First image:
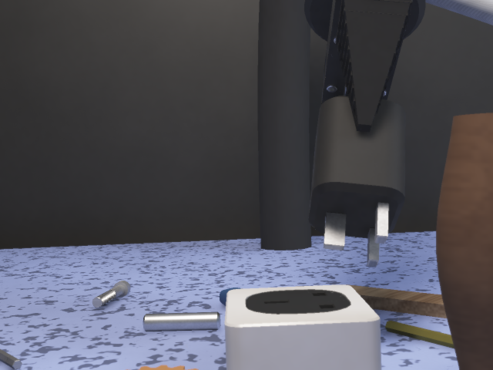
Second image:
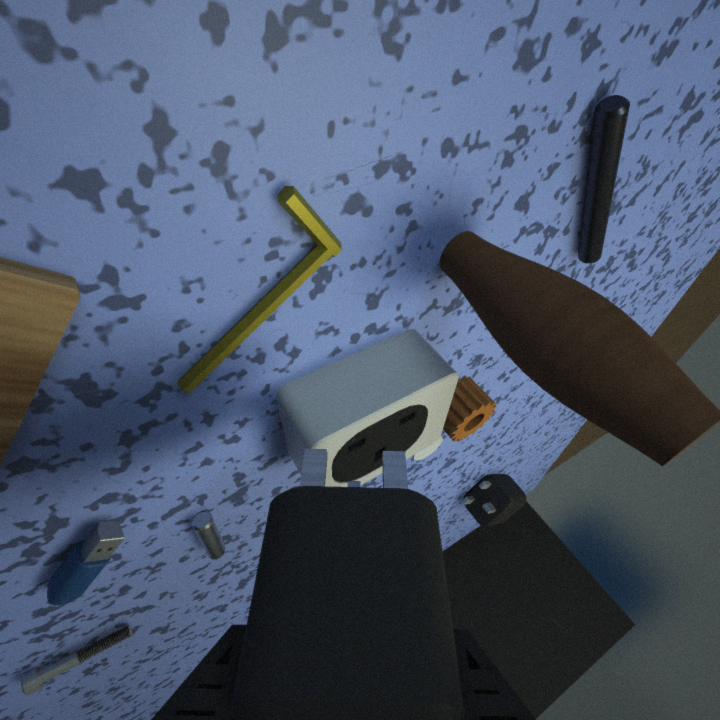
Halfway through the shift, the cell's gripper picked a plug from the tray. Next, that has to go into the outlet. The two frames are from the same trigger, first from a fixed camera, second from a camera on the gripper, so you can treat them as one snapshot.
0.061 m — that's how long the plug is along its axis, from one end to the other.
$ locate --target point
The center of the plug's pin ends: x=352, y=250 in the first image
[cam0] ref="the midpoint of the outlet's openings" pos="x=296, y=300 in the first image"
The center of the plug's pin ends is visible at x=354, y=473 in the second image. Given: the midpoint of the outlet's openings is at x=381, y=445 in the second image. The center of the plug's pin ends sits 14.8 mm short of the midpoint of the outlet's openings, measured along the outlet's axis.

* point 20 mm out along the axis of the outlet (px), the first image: x=294, y=246
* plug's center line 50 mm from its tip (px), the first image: x=357, y=145
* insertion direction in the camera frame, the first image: [0.04, 1.00, 0.03]
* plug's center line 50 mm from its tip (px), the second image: x=348, y=671
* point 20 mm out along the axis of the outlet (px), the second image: x=412, y=488
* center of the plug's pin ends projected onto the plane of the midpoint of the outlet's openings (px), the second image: x=330, y=436
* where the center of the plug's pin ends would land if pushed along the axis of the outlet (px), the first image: x=353, y=287
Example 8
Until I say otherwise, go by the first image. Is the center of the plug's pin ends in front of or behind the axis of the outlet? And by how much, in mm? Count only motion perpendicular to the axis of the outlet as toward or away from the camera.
behind, 23.9 mm
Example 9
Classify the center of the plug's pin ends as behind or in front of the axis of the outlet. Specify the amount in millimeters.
behind, 23.9 mm
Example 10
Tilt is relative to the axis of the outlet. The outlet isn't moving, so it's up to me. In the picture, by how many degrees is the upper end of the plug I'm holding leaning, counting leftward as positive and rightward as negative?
-5.6°
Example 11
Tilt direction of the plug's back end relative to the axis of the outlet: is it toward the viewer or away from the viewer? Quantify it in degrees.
away, 33.1°
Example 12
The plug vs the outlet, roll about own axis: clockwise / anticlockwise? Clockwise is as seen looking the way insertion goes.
clockwise
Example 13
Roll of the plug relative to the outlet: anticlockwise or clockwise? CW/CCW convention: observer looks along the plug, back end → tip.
clockwise
